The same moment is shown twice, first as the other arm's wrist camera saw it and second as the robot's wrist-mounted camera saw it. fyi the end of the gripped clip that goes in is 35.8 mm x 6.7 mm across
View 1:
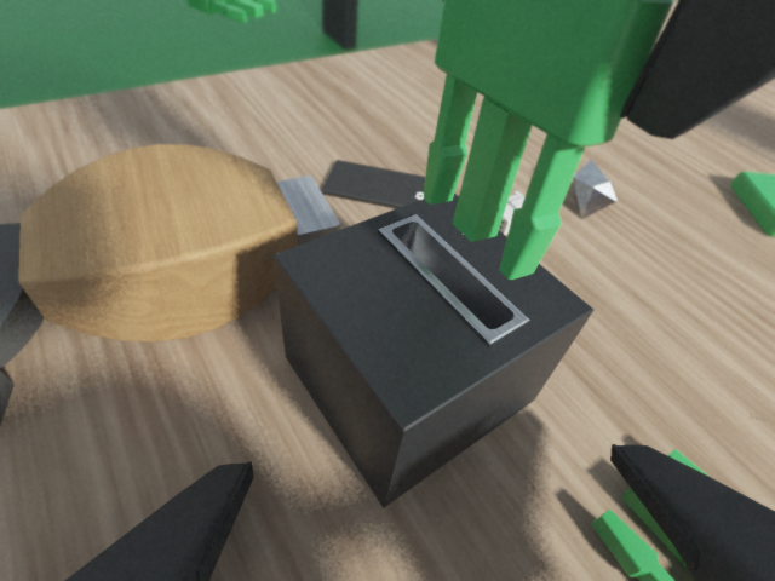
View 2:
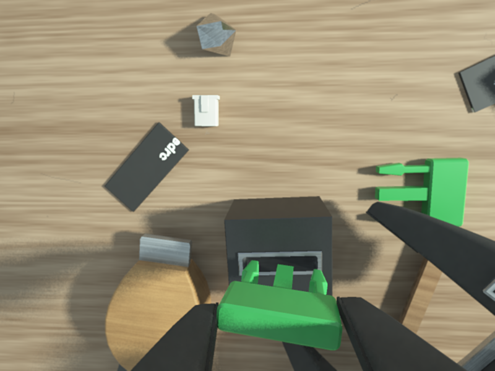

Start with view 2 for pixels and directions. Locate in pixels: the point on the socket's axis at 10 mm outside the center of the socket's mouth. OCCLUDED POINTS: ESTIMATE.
(280, 273)
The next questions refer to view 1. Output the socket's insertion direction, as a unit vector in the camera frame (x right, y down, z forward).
[-0.09, 0.66, 0.74]
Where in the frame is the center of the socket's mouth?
(449, 270)
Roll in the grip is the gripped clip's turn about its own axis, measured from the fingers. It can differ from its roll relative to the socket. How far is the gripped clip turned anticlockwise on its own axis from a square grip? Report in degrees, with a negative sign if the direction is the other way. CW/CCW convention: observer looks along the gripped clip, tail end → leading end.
-8
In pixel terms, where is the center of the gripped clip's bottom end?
(473, 231)
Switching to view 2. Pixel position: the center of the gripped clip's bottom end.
(284, 272)
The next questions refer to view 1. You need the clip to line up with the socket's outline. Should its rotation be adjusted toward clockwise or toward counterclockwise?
It should be adjusted toward counterclockwise.
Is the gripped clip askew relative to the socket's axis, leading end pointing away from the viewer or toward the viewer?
toward
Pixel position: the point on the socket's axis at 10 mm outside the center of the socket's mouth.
(457, 238)
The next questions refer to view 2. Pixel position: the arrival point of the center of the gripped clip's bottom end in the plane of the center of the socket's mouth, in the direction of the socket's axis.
(283, 260)
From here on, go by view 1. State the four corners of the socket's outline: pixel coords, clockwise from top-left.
(389, 230), (415, 219), (517, 316), (490, 332)
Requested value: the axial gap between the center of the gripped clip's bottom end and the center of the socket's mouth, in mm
12.8 mm
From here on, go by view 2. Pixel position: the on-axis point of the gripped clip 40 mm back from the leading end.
(278, 315)
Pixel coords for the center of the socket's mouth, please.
(279, 264)
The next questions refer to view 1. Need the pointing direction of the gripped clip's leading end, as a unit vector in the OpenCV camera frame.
[-0.12, 0.75, 0.65]
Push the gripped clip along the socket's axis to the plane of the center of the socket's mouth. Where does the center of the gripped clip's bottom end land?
(461, 272)
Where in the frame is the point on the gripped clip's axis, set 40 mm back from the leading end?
(532, 24)
